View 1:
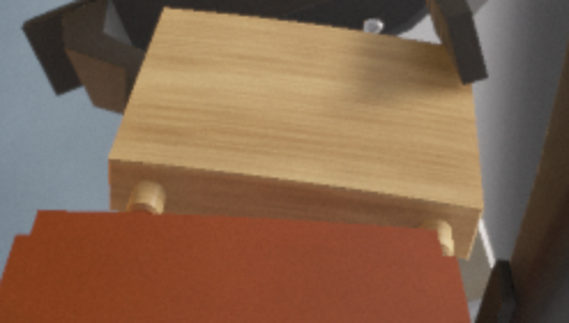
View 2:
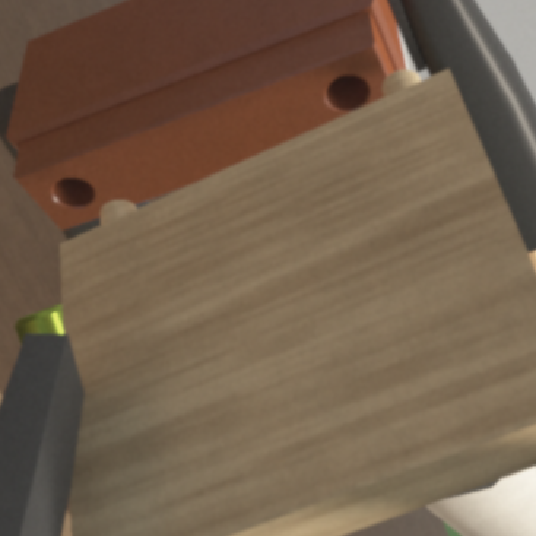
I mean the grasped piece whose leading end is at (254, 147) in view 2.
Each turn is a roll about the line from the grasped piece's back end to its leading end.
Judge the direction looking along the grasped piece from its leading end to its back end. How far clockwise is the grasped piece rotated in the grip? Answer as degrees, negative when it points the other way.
23.4

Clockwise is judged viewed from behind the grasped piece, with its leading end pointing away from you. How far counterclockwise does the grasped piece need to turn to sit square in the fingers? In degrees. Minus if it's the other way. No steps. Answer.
-23.4

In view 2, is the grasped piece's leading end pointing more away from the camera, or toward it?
Away

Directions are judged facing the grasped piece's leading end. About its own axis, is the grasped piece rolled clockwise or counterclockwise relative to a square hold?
Clockwise

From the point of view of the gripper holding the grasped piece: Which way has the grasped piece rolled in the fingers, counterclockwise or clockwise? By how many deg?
Counterclockwise, 23.4 degrees
